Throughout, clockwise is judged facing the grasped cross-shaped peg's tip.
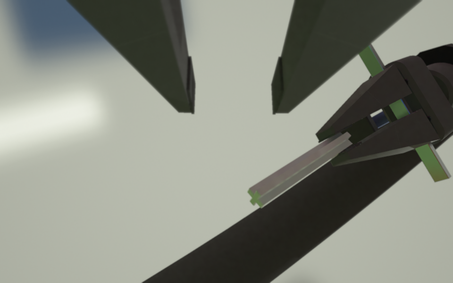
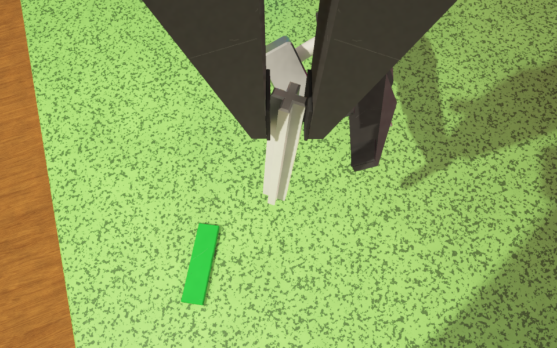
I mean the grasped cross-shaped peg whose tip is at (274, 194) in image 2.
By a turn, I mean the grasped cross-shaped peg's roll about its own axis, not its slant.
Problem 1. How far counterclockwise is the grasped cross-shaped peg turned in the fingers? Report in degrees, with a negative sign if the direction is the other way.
19
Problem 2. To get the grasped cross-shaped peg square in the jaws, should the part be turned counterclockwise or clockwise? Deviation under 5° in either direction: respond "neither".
clockwise
